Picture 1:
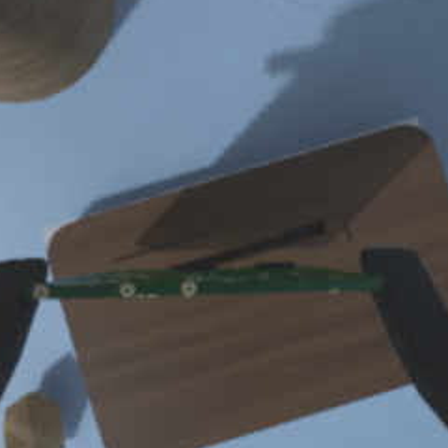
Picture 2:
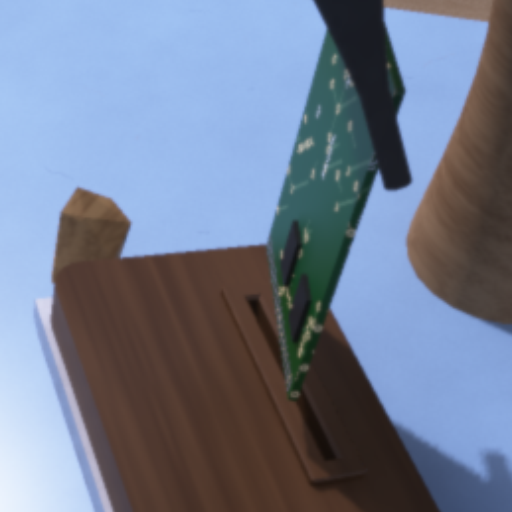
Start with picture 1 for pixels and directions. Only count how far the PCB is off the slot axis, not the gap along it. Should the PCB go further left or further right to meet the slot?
right

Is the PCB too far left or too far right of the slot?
left

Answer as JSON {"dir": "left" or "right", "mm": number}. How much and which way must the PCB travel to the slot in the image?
{"dir": "right", "mm": 5}

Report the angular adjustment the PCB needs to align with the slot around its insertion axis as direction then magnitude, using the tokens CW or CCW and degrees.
CCW 15

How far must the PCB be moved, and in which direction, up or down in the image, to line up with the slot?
4 mm up

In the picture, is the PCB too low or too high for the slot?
It's too low in the picture.
